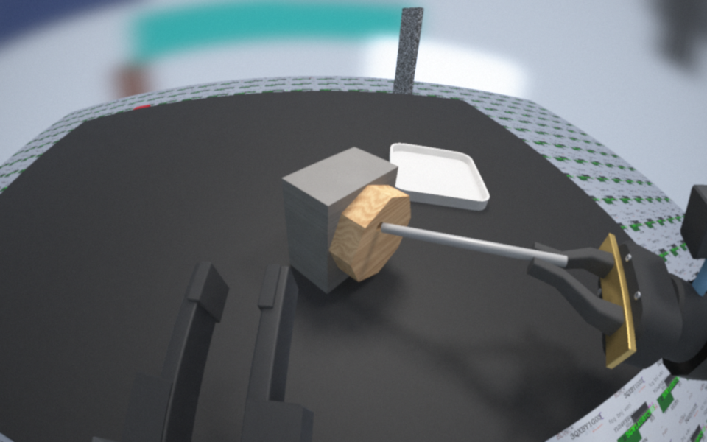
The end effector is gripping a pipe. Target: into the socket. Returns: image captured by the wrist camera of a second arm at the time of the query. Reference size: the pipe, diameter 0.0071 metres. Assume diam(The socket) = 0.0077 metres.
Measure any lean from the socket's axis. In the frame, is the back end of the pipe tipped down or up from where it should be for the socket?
up
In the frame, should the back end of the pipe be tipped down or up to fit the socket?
down
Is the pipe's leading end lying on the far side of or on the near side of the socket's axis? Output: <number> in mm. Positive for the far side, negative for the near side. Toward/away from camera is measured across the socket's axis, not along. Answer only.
-0.6
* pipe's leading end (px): x=383, y=227
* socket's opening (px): x=379, y=226
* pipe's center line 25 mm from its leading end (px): x=416, y=234
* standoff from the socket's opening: 2.8 mm
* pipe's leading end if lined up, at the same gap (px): x=382, y=228
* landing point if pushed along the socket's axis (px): x=379, y=225
